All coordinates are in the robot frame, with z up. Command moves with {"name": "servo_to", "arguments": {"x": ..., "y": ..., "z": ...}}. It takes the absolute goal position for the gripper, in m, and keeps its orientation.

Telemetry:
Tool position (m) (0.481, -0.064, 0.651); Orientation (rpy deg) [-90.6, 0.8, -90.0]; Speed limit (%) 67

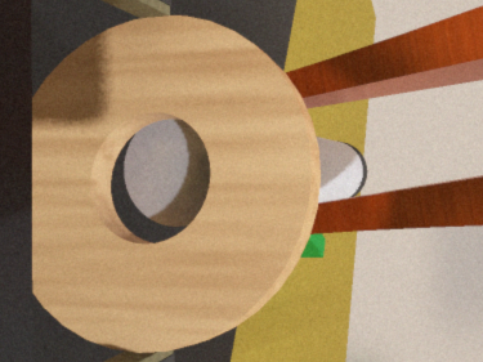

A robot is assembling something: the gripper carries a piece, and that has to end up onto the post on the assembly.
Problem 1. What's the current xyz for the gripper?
(0.481, -0.064, 0.651)
